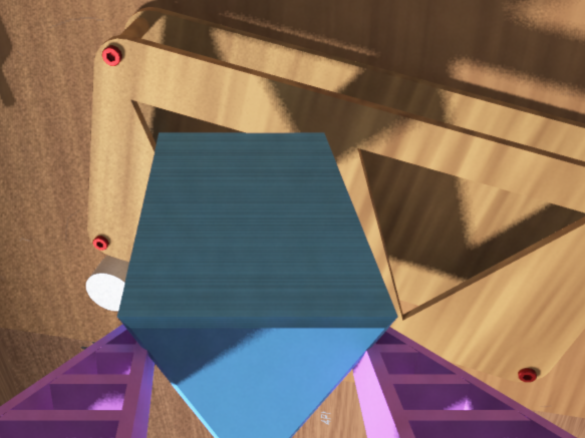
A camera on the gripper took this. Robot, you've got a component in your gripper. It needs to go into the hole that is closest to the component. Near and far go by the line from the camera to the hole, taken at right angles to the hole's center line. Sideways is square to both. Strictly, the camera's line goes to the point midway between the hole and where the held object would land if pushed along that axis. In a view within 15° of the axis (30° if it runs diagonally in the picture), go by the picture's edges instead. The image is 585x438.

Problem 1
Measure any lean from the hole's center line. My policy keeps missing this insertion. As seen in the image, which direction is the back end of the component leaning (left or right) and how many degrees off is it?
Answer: Right, 10 degrees

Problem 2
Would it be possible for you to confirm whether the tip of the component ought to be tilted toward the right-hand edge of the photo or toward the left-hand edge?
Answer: It ought to be tilted toward the right-hand edge.

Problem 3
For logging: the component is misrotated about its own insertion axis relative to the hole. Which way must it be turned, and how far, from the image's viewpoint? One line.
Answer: clockwise 11 degrees

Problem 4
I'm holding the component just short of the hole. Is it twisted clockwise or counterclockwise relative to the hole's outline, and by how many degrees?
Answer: Counterclockwise, 11 degrees.

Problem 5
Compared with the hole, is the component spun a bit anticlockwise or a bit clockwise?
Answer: anticlockwise

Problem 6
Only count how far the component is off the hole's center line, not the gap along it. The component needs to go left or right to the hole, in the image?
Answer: Left

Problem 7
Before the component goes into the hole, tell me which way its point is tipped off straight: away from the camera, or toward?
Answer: Away

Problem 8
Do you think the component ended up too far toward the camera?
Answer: Yes

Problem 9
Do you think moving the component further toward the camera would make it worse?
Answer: Yes
